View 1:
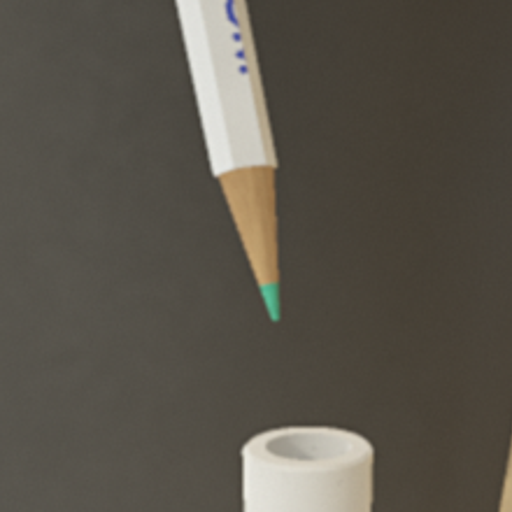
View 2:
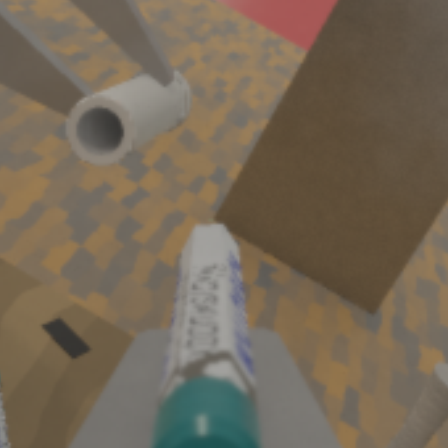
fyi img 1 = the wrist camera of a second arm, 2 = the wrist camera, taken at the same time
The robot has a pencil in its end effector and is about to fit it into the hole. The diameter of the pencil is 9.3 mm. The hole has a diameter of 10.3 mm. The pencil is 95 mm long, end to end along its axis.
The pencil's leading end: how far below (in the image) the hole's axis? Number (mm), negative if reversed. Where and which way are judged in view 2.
+15.0

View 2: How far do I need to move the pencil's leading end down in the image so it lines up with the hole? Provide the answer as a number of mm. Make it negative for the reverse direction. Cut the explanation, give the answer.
-15.0

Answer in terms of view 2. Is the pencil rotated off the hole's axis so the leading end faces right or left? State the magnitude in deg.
left, 12°

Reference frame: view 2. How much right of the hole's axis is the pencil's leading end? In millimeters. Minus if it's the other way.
+25.8

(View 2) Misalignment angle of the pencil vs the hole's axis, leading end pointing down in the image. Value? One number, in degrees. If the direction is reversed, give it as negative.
+5

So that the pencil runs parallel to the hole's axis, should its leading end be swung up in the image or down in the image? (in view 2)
up
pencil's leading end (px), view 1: [276, 319]
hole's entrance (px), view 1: [308, 445]
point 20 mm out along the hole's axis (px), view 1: [308, 275]
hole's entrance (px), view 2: [99, 131]
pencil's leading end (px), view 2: [210, 221]
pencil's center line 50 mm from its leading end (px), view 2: [209, 300]
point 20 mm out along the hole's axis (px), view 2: [63, 151]
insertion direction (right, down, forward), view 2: [0.14, -0.07, 0.99]
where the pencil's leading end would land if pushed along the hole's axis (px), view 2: [221, 206]
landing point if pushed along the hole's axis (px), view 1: [277, 385]

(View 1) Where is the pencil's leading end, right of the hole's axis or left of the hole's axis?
left

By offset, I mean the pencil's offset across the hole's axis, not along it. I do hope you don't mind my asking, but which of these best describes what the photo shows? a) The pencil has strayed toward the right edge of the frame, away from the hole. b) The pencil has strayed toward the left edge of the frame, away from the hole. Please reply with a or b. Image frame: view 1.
b

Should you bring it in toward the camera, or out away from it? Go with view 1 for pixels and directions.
In toward the camera

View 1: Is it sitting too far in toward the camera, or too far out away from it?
Too far out away from it
